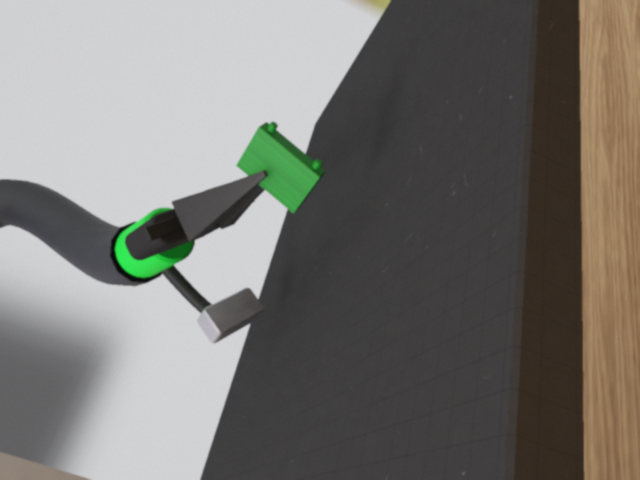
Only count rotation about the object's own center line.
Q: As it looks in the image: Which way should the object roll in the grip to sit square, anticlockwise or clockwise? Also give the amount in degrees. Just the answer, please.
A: clockwise, 17°

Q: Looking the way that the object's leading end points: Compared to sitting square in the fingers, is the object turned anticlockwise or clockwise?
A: clockwise

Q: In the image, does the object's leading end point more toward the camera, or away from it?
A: toward

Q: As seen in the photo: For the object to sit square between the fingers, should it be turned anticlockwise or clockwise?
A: clockwise

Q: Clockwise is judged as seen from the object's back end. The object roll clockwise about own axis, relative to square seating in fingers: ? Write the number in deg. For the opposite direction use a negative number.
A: +17
